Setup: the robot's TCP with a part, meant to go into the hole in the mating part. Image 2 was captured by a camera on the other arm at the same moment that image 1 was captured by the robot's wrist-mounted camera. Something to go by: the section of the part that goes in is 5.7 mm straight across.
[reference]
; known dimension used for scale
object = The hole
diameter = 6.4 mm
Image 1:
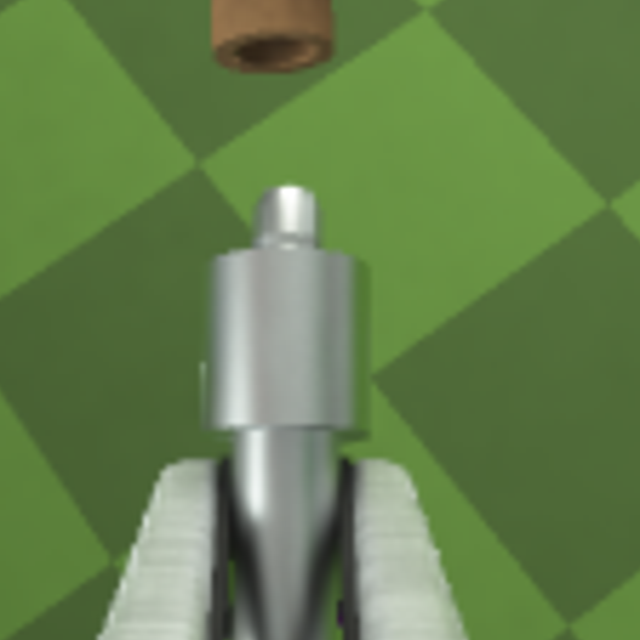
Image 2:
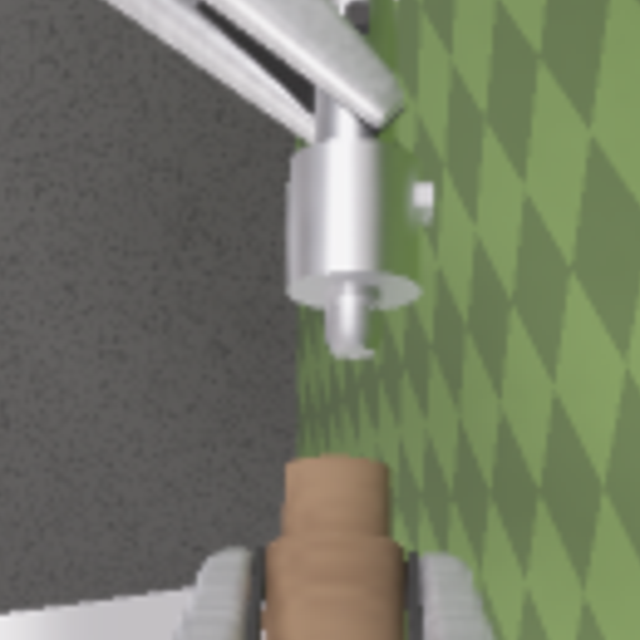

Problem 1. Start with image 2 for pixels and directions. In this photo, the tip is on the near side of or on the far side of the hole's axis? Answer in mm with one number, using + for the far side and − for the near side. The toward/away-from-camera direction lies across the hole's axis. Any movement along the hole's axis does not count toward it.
0
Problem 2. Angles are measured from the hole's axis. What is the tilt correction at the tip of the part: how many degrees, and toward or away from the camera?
4° toward the camera
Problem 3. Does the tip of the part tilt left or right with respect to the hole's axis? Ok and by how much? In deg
right, 1 degree
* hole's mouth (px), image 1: (274, 53)
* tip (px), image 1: (287, 193)
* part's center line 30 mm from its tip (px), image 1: (284, 567)
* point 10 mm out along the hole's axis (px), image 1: (281, 167)
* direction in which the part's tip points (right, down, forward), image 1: [0.01, -0.96, 0.28]
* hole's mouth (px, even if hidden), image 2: (338, 469)
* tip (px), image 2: (353, 353)
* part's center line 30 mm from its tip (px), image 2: (355, 75)
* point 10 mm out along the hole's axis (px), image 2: (340, 369)
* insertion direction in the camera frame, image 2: [-0.02, 0.95, -0.33]
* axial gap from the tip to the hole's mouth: 12 mm
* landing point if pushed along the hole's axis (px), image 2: (351, 470)
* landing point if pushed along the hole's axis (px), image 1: (279, 58)
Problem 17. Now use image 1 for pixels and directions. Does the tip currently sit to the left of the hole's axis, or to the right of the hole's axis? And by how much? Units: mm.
0 mm
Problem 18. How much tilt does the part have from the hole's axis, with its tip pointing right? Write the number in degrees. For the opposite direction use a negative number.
4
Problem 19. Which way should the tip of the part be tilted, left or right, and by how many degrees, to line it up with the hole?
Left, 4 degrees
